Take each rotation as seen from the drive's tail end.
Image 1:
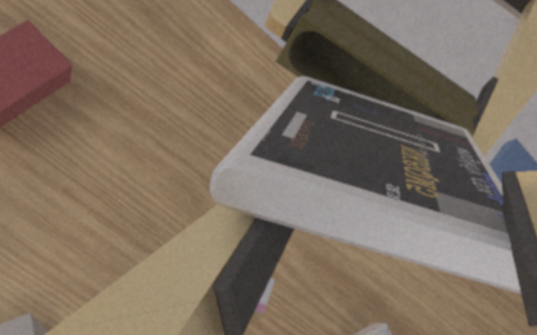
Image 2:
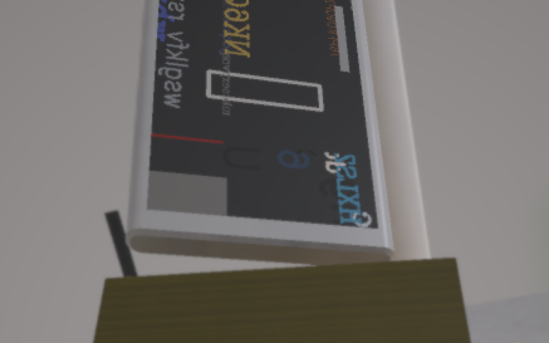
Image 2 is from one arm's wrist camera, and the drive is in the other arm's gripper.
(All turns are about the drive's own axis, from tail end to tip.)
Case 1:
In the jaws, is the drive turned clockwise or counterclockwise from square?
Clockwise
